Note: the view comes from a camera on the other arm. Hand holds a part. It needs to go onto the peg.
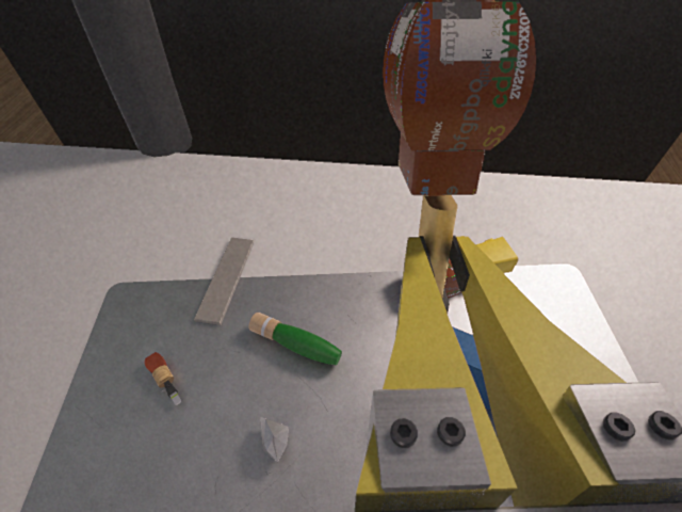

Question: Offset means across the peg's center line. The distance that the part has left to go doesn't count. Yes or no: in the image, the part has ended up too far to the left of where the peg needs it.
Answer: Yes
